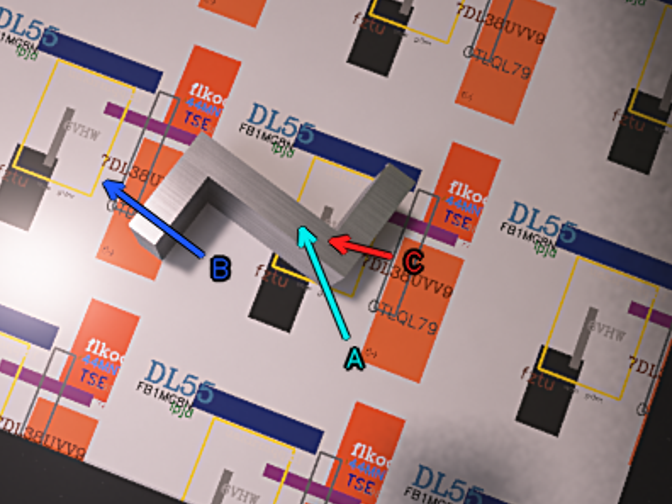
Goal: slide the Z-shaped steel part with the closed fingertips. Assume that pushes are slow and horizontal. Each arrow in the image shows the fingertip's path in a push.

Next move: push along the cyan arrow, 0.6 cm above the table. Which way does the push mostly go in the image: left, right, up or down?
up

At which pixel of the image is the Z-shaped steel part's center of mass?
[267, 215]

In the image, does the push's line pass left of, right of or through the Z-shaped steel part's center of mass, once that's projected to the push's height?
Right of it

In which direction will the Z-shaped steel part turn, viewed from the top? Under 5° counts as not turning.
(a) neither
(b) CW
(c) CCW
c
